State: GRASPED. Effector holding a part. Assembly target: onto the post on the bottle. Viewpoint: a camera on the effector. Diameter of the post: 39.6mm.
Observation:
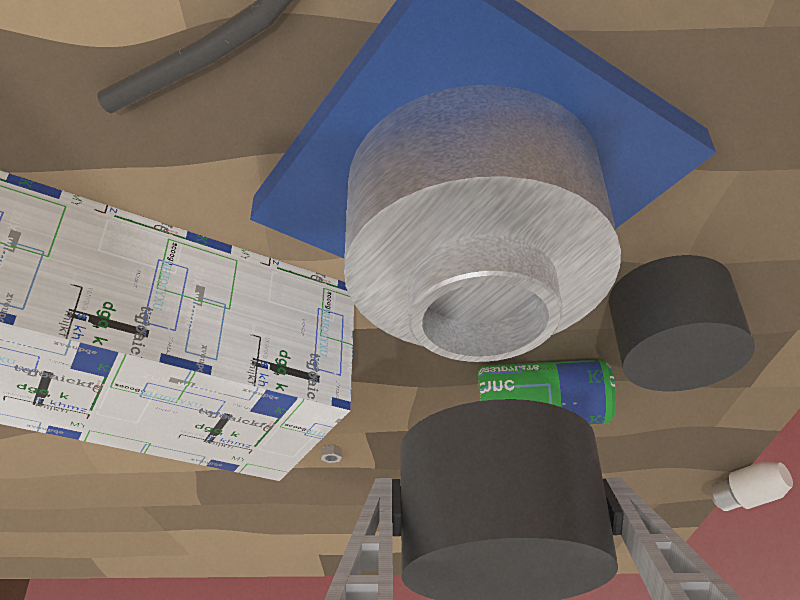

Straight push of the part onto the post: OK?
Yes. It's lined up and straight, so guide it straight on.
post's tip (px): (485, 322)
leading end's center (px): (496, 446)
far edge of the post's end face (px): (488, 361)
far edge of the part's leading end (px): (500, 485)
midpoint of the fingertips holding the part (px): (498, 488)
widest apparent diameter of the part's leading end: 194 px
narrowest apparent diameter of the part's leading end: 86 px
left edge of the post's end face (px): (412, 328)
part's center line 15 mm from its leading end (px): (502, 509)
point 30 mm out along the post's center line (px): (495, 426)
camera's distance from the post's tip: 19.7 cm
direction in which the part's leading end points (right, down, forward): [-0.01, -0.80, 0.60]
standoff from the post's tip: 35 mm
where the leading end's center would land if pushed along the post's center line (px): (485, 322)
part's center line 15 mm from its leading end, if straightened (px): (502, 509)
